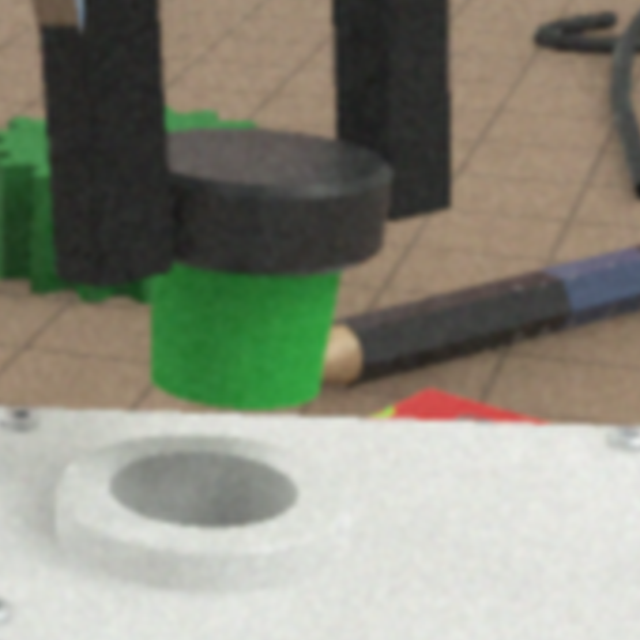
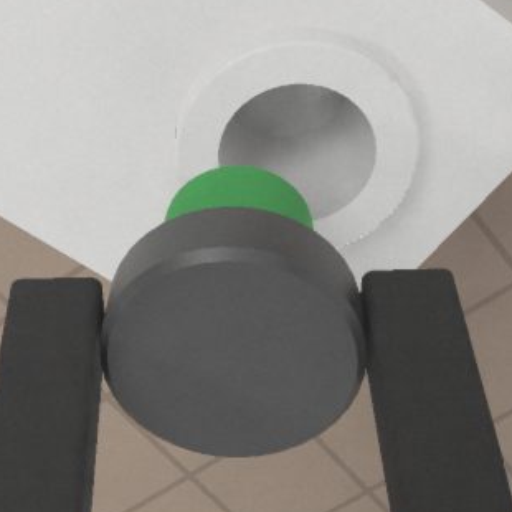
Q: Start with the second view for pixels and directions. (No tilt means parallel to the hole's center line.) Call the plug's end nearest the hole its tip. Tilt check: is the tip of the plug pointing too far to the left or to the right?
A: right
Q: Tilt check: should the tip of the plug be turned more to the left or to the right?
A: left
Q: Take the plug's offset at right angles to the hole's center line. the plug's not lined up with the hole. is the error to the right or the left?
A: to the left
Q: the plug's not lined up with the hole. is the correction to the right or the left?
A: to the right
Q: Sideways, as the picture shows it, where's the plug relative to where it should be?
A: Too far left
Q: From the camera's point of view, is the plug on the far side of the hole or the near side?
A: The far side
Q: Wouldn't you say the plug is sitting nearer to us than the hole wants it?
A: No
